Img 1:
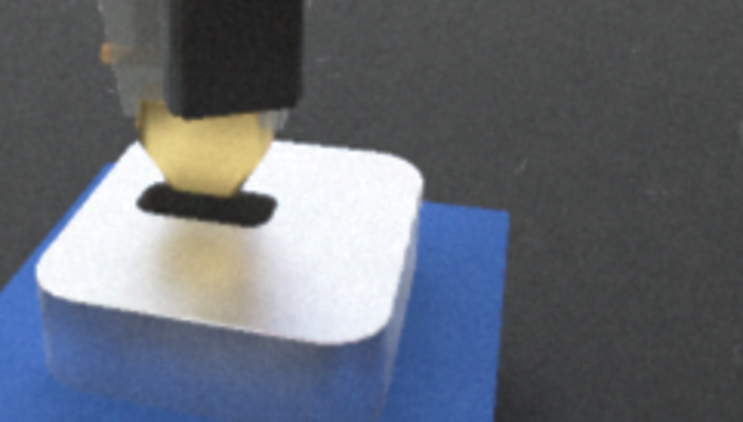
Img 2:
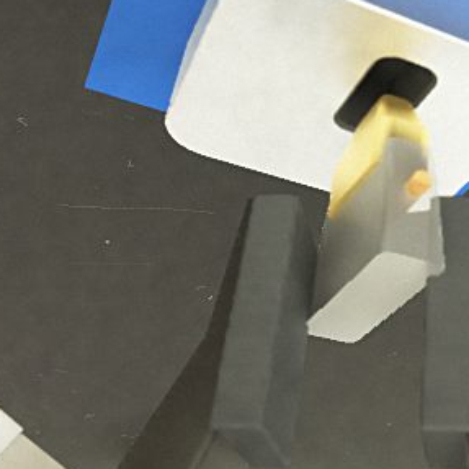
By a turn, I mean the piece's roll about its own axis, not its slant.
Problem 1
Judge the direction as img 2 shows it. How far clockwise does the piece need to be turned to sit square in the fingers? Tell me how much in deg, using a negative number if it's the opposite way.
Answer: -30
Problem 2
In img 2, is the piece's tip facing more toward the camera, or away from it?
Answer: away
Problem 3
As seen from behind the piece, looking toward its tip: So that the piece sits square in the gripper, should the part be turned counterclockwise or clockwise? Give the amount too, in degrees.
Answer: 30° counterclockwise
